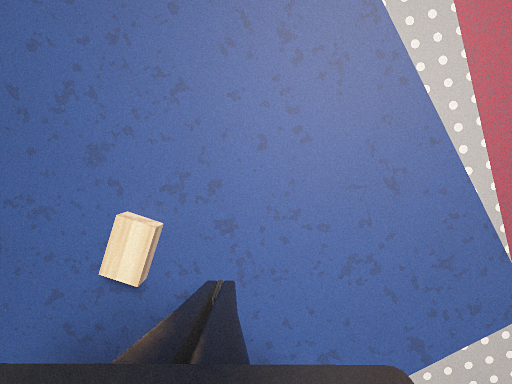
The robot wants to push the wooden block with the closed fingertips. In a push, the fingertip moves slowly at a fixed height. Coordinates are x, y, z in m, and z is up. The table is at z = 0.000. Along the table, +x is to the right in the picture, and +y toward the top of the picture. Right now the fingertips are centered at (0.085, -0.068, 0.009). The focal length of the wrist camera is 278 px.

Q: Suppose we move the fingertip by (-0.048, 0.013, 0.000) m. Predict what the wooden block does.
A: It slides, and turns clockwise by about 30° (seen from above).
